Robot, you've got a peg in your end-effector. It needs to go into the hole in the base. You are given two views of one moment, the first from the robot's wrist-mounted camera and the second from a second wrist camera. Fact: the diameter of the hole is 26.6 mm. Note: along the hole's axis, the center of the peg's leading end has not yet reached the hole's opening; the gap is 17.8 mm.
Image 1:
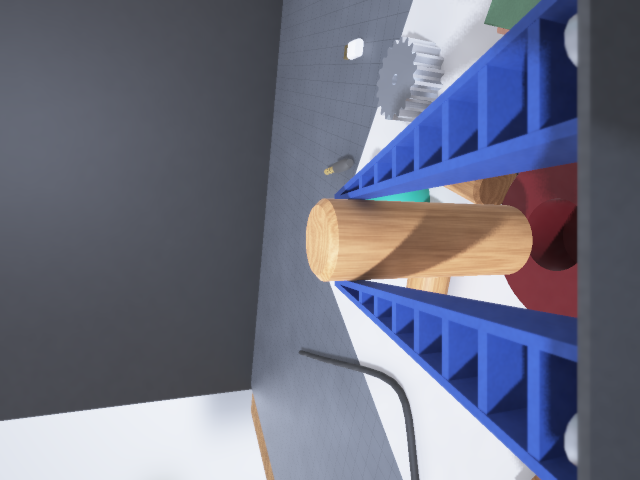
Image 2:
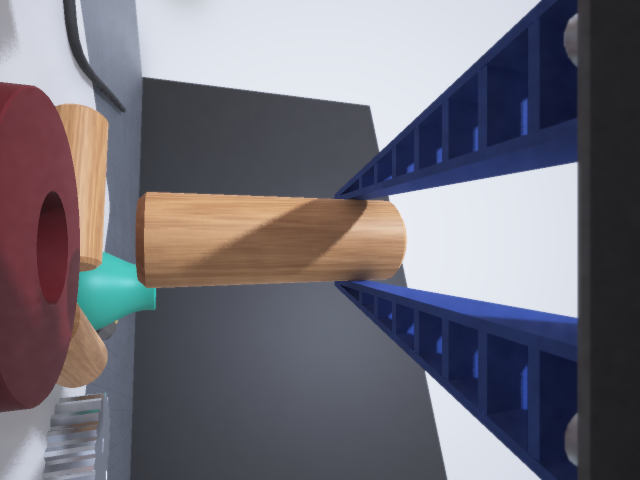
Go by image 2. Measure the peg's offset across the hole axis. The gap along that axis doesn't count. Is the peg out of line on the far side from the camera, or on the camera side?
On the far side from the camera, 4.1 mm.
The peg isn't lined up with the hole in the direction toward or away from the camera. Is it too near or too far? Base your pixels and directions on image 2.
Too far
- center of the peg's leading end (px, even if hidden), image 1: [507, 239]
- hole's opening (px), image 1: [554, 234]
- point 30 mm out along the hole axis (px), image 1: [489, 234]
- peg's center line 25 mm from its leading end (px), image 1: [450, 239]
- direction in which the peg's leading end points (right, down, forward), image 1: [0.94, 0.00, 0.34]
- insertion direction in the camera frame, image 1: [0.94, 0.00, 0.34]
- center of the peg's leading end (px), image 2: [138, 240]
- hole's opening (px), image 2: [54, 248]
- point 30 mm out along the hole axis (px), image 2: [189, 247]
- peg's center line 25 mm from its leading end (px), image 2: [236, 240]
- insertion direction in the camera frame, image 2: [-0.94, 0.00, -0.34]
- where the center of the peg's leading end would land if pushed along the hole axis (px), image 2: [59, 240]
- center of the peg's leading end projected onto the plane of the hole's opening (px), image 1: [544, 239]
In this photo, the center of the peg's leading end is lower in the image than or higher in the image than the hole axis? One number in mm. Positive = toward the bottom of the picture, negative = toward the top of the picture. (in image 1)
1.9
